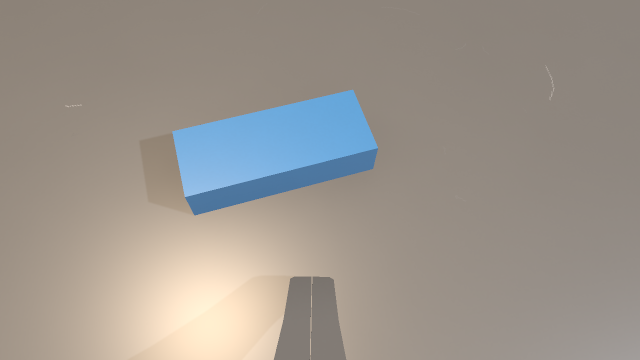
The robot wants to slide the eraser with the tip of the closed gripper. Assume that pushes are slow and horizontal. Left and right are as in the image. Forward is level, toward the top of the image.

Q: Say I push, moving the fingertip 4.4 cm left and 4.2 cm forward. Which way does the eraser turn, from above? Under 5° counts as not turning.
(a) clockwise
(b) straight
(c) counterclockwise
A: a

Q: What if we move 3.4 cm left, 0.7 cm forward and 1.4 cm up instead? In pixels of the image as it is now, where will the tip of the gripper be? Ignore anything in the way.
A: (175, 238)

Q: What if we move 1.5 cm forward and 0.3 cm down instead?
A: (312, 233)
